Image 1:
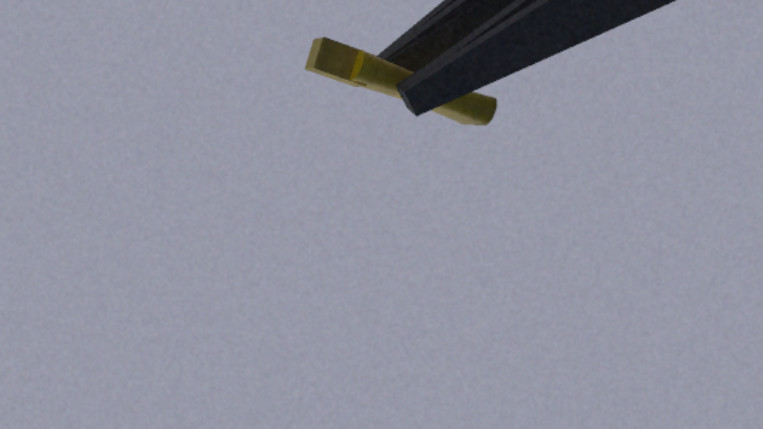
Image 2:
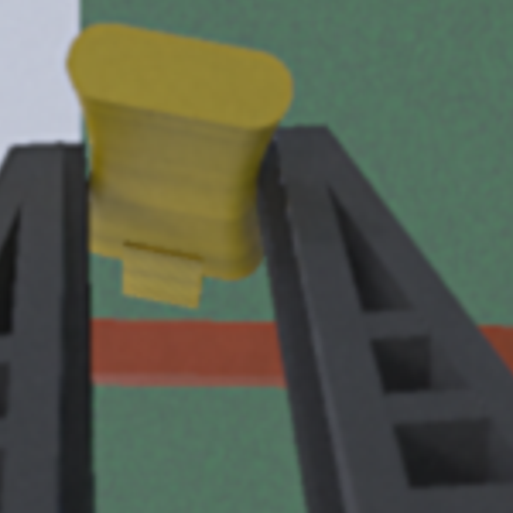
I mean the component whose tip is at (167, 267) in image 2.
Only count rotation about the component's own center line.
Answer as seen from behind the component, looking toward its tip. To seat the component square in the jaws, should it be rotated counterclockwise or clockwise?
counterclockwise
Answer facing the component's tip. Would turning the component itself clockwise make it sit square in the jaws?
yes
